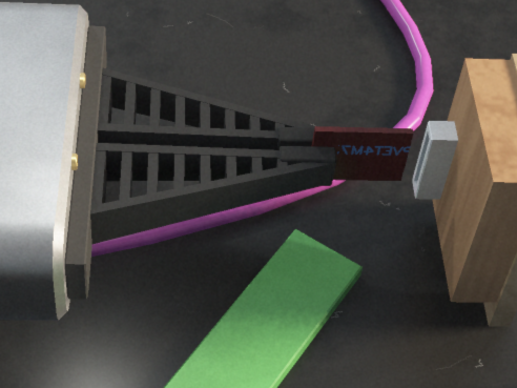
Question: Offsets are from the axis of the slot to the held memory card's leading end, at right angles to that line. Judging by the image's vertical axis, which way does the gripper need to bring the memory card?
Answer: Down
